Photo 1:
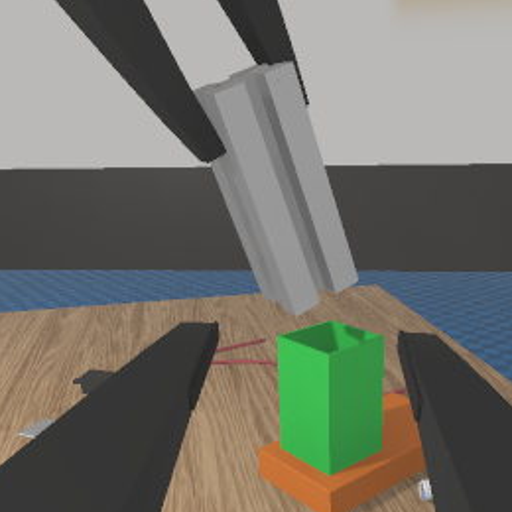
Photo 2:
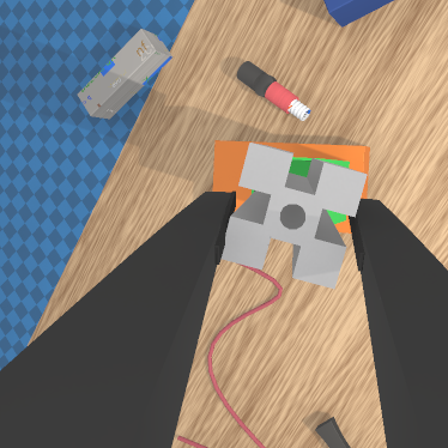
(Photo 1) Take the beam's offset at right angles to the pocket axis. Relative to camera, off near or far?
Near
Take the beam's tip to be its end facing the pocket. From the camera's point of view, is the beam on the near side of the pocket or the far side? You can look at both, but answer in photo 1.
The near side.
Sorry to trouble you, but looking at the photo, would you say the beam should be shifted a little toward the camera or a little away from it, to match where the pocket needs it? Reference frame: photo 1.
away
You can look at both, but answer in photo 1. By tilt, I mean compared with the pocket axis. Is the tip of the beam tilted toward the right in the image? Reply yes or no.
yes
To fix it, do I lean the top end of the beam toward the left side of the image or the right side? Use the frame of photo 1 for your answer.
Right side
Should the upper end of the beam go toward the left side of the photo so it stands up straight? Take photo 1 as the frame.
No
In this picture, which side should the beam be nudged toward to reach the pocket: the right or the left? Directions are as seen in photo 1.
It should be nudged toward the right.
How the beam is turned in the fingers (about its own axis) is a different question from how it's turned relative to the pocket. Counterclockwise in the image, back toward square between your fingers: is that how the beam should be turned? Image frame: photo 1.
Yes
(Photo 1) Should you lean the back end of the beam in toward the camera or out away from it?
away
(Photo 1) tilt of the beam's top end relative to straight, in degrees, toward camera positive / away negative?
+13°
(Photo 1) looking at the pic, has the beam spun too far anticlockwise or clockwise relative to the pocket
clockwise
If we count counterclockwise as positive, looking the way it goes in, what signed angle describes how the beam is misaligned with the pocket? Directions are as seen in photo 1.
-12°
